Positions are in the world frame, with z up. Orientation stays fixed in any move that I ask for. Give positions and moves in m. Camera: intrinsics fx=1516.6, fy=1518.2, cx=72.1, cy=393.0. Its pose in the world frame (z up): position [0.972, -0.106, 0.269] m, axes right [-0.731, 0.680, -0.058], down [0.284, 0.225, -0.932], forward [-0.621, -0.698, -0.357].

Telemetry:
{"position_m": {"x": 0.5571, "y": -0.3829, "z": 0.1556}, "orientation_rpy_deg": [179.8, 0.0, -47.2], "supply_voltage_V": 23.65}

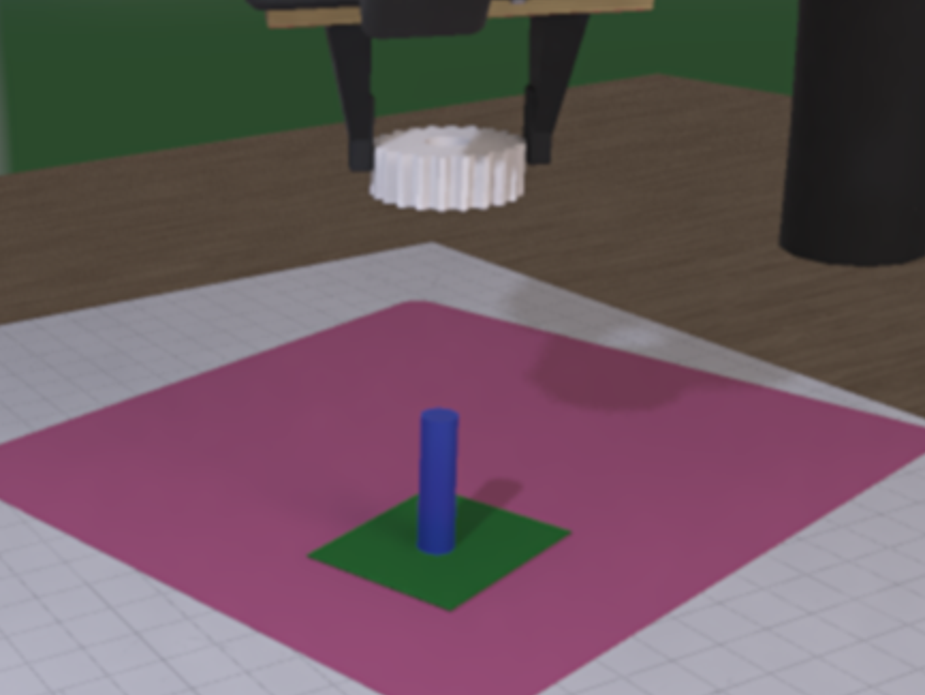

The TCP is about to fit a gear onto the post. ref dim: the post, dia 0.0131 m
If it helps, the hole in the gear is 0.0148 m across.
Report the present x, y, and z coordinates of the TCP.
{"x": 0.5571, "y": -0.3829, "z": 0.1556}
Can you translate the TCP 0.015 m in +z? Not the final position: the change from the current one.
{"x": 0.0000, "y": 0.0000, "z": 0.0150}
